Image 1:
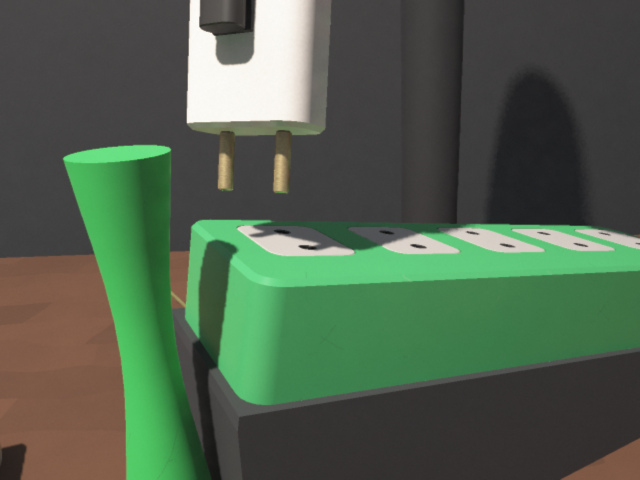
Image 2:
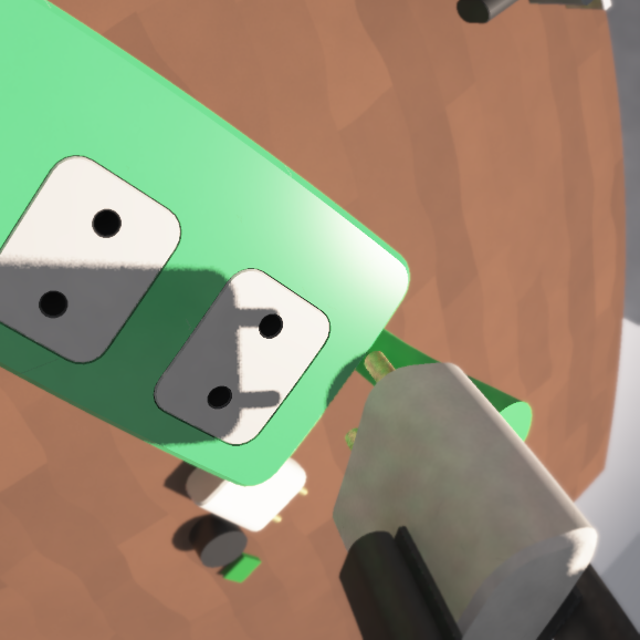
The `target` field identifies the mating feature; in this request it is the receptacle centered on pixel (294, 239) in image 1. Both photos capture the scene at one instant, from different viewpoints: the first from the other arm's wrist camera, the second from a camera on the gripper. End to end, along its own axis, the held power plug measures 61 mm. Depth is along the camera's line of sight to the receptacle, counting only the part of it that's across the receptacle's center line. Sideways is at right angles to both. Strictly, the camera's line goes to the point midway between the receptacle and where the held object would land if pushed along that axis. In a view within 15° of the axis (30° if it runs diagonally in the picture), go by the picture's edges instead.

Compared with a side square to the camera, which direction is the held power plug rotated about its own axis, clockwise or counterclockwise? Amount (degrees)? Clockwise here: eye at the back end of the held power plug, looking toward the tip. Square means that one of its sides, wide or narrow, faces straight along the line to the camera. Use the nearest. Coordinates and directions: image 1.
35.0 degrees clockwise

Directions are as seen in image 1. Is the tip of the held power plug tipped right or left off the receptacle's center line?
right

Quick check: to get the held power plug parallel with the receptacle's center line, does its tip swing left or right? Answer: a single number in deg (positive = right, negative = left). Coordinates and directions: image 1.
-3.8

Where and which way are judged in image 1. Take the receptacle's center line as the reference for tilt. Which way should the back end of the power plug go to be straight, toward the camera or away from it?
Toward the camera, by 9.1°.

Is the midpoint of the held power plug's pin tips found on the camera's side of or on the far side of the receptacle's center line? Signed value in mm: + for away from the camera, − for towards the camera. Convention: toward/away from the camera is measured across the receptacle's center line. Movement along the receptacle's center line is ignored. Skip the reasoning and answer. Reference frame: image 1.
-16

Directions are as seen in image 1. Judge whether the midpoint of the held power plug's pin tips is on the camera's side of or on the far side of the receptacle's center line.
camera's side

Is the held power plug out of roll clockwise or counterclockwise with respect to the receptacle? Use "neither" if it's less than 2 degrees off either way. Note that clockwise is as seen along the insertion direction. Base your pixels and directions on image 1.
counterclockwise
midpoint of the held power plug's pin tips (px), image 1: (252, 191)
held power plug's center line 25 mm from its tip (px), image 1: (256, 101)
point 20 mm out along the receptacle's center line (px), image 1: (301, 176)
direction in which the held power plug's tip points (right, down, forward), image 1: [-0.05, 1.00, 0.08]
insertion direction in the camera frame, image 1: [-0.12, 0.97, 0.23]
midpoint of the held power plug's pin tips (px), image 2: (363, 398)
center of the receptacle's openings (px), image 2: (245, 362)
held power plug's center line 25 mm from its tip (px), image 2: (412, 477)
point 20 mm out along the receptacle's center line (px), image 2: (281, 405)
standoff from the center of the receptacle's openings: 16 mm
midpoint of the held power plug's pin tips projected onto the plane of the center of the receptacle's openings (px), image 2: (329, 366)
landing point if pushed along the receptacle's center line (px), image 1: (247, 247)
